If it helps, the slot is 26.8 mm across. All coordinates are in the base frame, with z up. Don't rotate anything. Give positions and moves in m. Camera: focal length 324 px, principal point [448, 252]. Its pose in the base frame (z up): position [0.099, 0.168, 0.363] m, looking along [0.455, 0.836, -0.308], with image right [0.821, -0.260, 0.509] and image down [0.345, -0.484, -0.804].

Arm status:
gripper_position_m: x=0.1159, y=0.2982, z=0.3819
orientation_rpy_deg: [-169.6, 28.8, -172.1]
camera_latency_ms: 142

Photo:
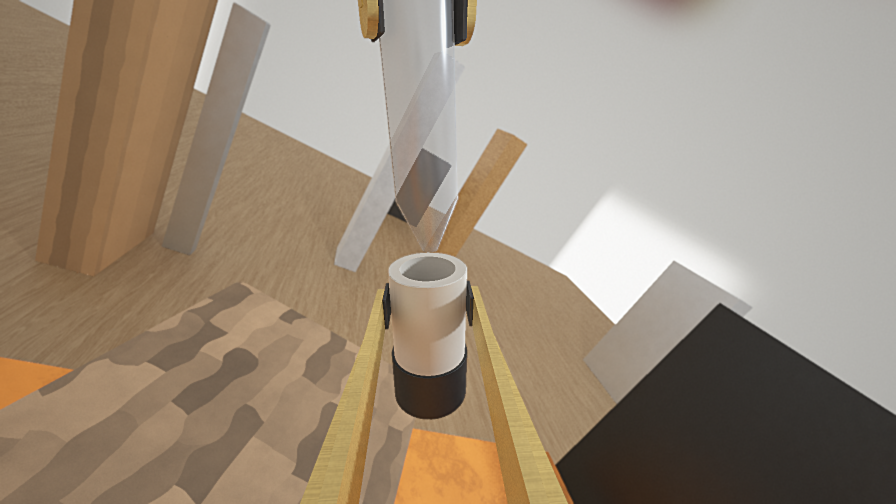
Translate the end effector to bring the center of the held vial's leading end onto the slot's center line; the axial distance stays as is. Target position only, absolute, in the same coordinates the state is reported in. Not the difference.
x=0.1162, y=0.3041, z=0.3813
